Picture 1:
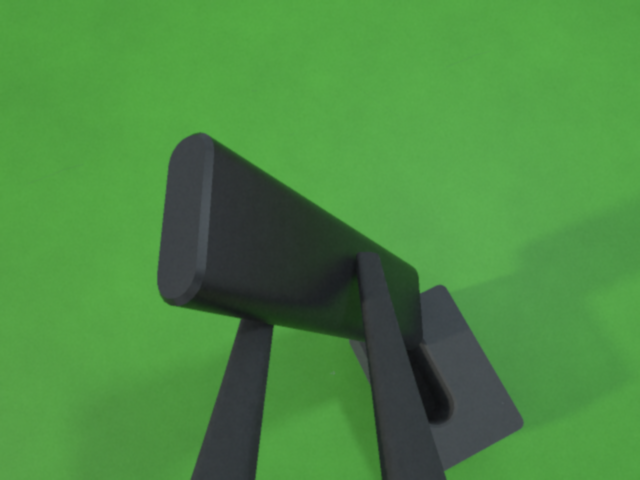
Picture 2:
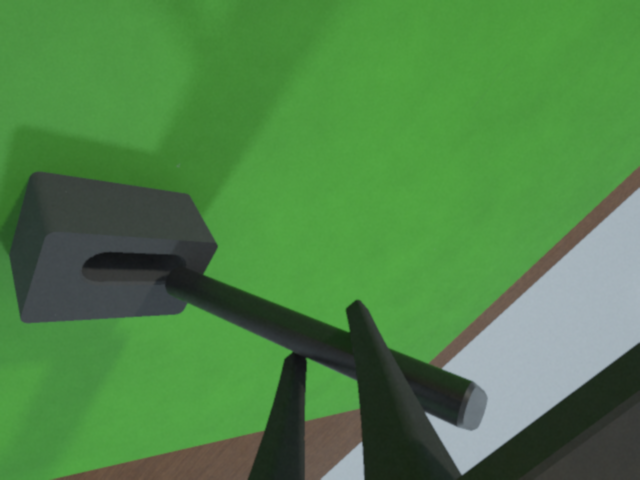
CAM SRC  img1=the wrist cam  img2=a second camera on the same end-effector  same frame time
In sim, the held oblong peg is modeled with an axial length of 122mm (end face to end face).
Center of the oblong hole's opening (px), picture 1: [420, 376]
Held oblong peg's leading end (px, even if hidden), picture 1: [406, 306]
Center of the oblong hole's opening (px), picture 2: [136, 269]
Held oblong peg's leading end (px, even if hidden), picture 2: [195, 289]
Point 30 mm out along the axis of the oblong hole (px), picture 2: [160, 329]
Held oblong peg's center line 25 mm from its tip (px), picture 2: [236, 306]
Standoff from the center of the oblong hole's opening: 3.1 mm
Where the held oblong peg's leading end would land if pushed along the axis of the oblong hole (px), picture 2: [192, 283]
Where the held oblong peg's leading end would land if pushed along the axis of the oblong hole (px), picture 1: [405, 307]
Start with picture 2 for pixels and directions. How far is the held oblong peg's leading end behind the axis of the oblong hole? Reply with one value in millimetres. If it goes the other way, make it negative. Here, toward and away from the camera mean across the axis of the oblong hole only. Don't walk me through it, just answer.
22.4
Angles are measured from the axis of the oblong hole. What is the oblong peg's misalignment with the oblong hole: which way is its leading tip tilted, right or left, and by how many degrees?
Left, 26 degrees
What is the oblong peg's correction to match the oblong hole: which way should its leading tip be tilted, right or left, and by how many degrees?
Right, 26 degrees
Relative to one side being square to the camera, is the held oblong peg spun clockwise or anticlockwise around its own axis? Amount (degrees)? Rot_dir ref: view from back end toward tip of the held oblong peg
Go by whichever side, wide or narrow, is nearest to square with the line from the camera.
Clockwise, 1°
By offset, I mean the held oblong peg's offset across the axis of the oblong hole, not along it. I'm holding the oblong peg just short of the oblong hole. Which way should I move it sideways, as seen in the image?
Left.
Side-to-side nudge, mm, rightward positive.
-17.6 mm
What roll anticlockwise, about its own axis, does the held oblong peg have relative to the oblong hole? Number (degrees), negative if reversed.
-26
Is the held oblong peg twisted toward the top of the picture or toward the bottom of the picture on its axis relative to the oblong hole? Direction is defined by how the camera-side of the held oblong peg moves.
Up
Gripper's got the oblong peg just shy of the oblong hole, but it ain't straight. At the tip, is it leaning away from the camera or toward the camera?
Away
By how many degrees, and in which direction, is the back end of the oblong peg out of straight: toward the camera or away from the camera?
18°, toward the camera
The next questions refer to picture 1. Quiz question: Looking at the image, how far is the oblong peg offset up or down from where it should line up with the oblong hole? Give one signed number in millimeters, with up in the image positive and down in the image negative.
+28.1 mm
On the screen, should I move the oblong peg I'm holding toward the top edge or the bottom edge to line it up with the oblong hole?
bottom
